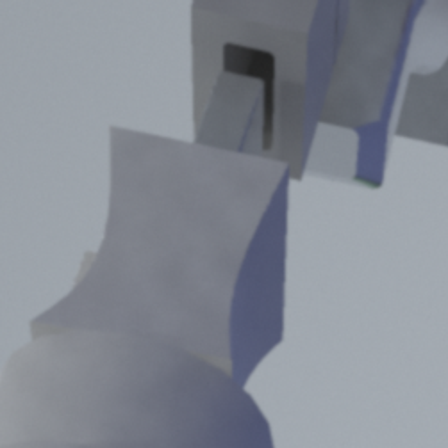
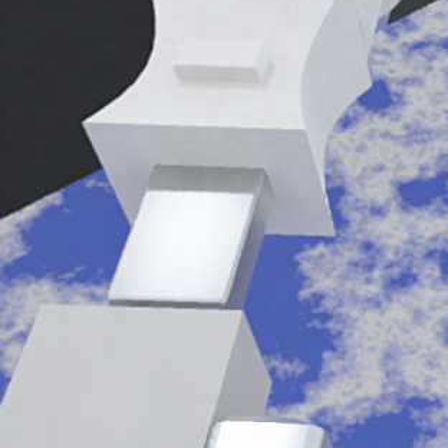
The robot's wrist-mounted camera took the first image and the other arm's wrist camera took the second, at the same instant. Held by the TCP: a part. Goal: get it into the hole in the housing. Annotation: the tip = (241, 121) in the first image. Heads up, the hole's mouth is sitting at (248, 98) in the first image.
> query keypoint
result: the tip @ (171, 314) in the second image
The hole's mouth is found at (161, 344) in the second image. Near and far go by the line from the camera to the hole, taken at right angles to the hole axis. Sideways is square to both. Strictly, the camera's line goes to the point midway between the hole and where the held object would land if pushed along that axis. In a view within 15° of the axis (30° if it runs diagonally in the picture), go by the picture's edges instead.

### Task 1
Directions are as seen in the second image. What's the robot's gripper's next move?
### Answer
It's lined up and straight, so slide it straight in.
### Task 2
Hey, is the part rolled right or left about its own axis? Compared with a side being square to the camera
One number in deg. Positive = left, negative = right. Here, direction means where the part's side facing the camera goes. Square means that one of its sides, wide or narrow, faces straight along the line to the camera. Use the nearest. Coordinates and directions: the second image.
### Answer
27
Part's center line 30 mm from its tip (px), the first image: (145, 410)
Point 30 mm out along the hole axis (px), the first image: (154, 378)
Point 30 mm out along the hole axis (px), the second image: (252, 65)
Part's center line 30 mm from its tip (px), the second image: (259, 45)
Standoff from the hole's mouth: 2.8 mm
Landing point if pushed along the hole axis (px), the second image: (161, 345)
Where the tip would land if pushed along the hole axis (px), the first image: (248, 98)
